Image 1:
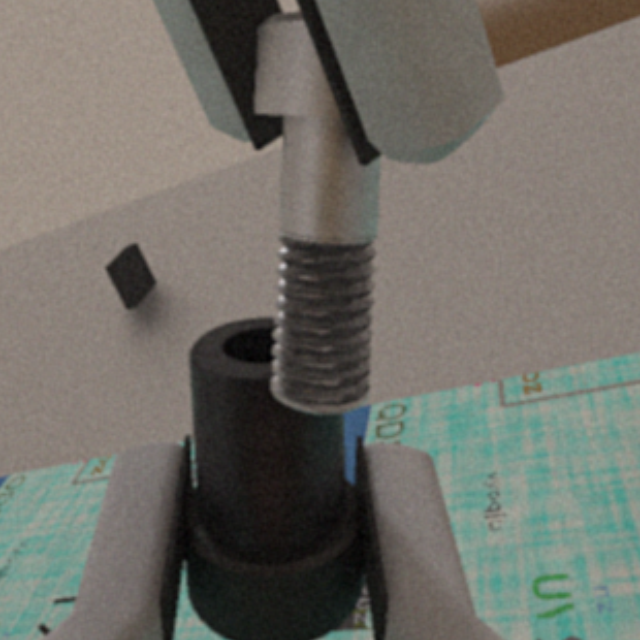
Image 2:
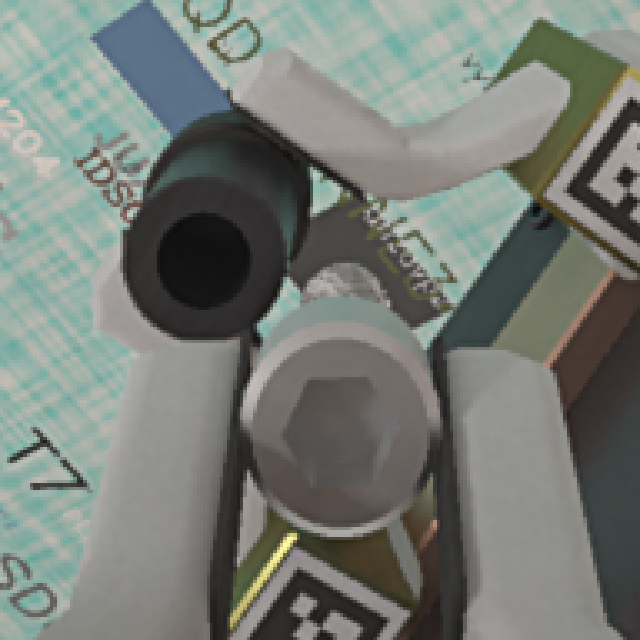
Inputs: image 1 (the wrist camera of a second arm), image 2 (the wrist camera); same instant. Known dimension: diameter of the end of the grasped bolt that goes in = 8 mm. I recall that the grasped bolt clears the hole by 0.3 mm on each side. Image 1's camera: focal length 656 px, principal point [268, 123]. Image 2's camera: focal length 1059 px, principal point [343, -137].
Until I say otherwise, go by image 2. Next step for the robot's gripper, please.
Swing the grasped bolt's back end 6° to the far side, pivoting on its tip. Move the grasped bolt 13.1 mm left and 1.1 mm to the near side. Then push it straight in.
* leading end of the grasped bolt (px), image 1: [319, 393]
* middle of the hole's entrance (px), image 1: [265, 344]
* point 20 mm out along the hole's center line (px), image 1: [256, 142]
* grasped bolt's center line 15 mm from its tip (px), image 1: [329, 204]
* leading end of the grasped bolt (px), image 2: [344, 308]
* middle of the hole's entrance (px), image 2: [203, 260]
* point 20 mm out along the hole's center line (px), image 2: [164, 353]
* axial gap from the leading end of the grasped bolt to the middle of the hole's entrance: 1.2 mm
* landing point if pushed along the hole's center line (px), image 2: [344, 303]
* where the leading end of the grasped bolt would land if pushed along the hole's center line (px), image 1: [320, 407]
